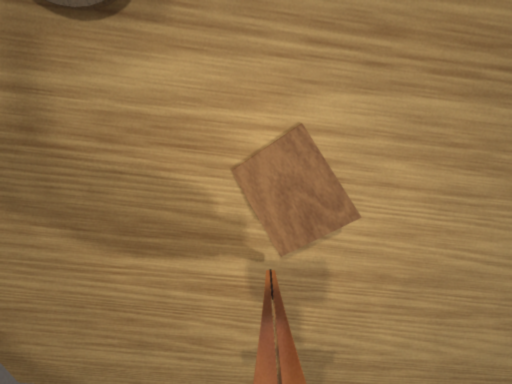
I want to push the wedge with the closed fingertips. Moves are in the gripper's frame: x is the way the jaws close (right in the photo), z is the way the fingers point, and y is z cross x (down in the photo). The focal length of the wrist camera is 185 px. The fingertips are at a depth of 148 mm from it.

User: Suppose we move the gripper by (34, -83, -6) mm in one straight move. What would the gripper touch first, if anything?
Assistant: The wedge

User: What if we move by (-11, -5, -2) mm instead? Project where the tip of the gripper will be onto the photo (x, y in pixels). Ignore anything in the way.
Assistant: (256, 270)
